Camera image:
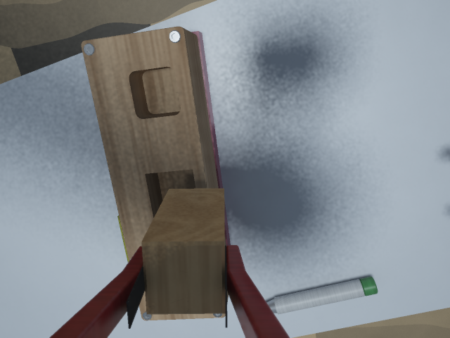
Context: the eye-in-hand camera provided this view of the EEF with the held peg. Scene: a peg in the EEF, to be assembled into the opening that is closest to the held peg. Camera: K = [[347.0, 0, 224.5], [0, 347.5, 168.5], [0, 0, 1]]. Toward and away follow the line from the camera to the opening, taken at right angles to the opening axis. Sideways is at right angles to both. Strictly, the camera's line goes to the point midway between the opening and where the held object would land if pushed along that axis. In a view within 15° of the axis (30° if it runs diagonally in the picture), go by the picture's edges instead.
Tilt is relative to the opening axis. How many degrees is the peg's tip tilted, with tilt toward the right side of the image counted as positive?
-4°

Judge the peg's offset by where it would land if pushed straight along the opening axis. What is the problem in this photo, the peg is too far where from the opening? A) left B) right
B

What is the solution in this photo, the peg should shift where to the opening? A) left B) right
A

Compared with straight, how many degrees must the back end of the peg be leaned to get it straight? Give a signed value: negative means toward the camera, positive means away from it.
+5°

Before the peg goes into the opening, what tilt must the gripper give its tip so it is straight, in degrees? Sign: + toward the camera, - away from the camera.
+5°

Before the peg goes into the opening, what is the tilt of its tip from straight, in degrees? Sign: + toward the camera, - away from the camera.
-5°

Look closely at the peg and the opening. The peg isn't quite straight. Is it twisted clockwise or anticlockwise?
clockwise
